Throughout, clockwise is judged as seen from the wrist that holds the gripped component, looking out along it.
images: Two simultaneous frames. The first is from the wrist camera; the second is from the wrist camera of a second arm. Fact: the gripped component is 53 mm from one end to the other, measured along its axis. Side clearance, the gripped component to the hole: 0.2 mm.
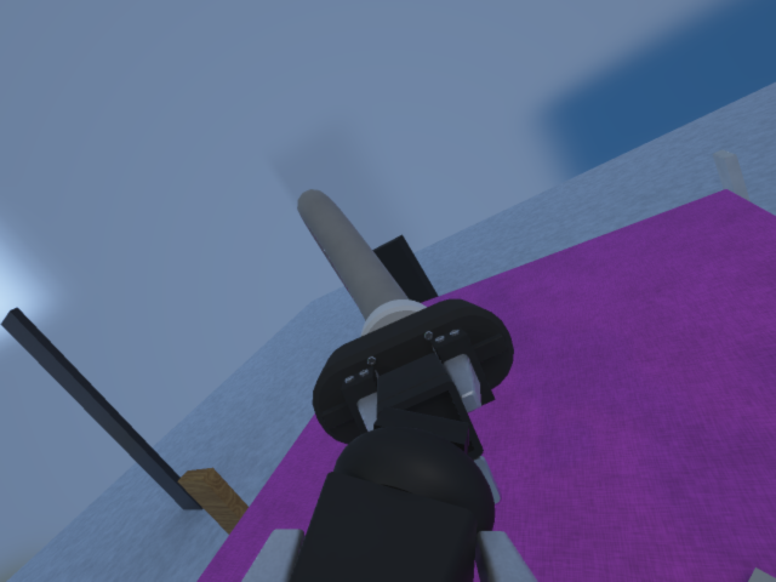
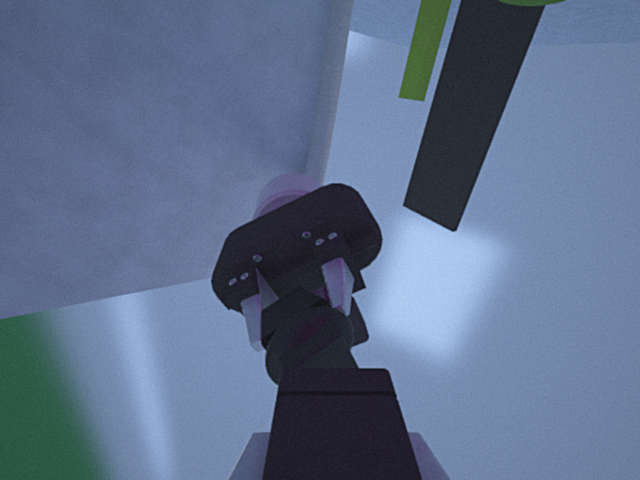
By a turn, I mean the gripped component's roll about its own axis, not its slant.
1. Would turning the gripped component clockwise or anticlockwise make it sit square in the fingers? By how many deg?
3° clockwise
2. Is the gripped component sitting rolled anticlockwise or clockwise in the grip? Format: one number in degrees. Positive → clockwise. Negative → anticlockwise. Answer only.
-3
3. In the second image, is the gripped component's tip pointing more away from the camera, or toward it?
toward
